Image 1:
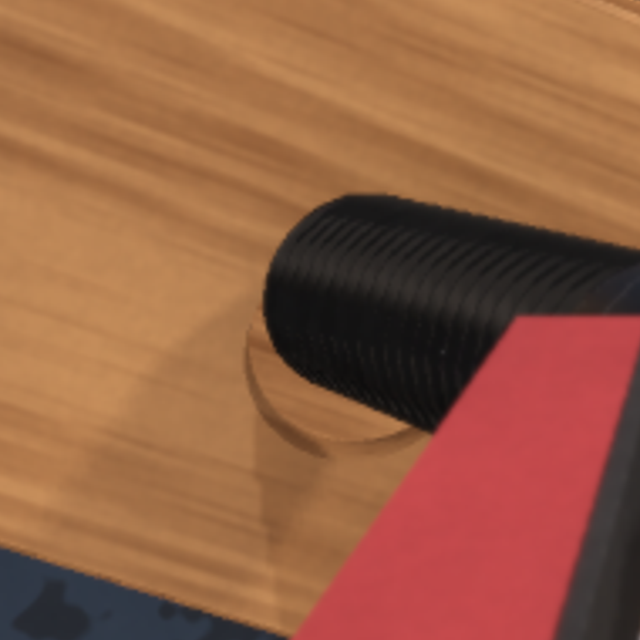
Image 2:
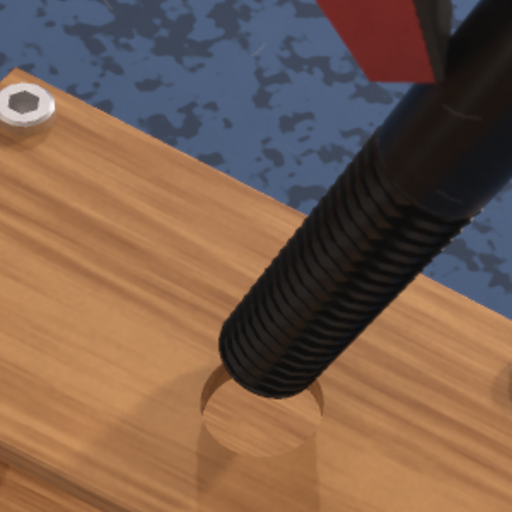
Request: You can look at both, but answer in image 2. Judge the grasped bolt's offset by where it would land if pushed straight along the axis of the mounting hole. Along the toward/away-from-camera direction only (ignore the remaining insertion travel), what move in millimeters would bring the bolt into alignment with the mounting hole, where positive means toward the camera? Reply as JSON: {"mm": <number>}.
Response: {"mm": 4.4}
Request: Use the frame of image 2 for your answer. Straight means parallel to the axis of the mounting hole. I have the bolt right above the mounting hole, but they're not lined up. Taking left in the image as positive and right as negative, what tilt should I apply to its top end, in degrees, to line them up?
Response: 21°
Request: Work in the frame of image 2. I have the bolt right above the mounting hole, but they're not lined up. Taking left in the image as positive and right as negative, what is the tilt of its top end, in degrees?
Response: -21°
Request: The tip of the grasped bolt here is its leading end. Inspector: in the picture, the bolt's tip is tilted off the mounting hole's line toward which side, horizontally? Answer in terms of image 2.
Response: Left
